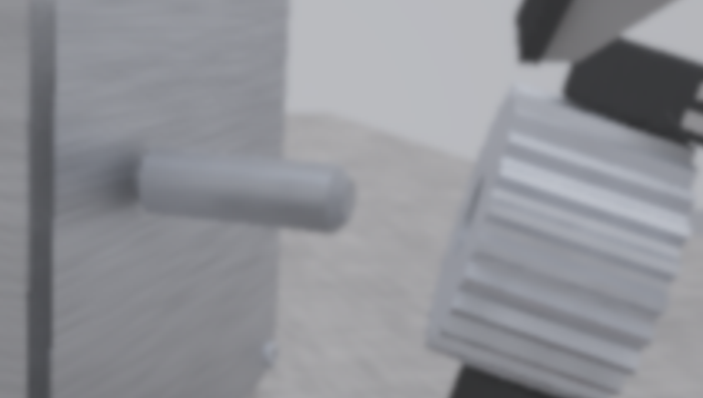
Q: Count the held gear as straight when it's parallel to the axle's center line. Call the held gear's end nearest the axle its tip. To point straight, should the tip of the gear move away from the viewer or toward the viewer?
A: away
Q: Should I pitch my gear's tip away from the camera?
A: Yes.
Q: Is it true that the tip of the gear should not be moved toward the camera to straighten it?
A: Yes
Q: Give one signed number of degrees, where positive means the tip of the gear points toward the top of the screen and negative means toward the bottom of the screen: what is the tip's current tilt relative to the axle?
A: 12.7
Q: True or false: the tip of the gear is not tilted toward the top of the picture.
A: False
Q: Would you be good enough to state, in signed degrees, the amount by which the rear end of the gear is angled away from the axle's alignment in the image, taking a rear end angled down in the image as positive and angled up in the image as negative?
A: +12.7°
